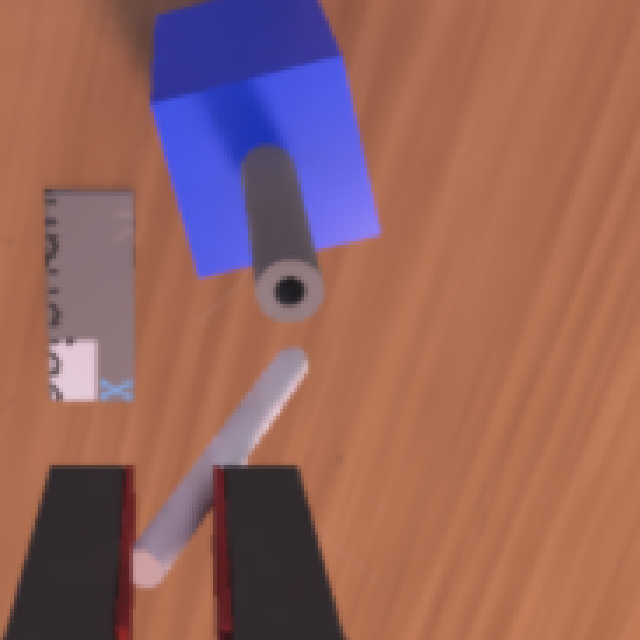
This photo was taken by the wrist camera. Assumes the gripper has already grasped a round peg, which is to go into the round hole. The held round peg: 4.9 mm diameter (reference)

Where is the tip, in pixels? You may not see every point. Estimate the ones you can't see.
(297, 356)
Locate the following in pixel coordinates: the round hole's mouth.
(290, 291)
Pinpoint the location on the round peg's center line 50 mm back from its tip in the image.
(169, 532)
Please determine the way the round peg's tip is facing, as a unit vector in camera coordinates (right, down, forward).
[0.37, -0.39, 0.84]
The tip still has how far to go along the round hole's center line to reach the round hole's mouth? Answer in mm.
20.4 mm
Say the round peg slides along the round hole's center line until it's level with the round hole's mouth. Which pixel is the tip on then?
(287, 299)
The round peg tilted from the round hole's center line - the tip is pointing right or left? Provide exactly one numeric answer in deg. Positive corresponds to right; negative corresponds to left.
21
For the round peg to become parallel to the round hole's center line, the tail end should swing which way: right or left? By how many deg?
Right, 21°
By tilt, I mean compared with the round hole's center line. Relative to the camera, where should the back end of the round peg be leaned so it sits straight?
Away from the camera
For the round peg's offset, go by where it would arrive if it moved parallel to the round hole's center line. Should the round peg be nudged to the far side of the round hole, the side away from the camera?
No
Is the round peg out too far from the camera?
Yes
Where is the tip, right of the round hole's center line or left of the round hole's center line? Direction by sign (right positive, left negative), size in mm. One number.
-0.7
